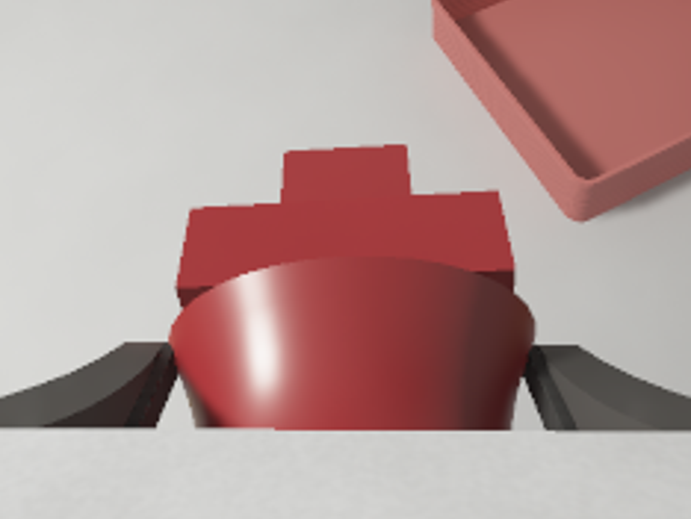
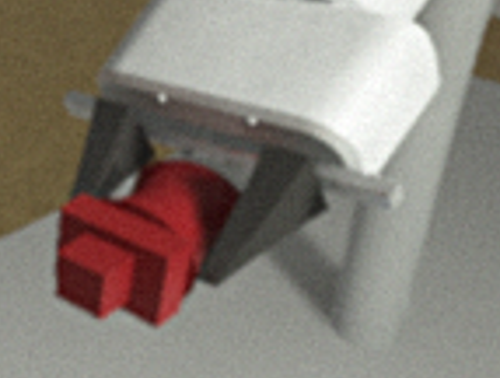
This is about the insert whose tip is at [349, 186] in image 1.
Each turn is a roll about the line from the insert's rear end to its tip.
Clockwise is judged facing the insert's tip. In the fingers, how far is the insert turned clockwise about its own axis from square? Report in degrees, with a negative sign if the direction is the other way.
4
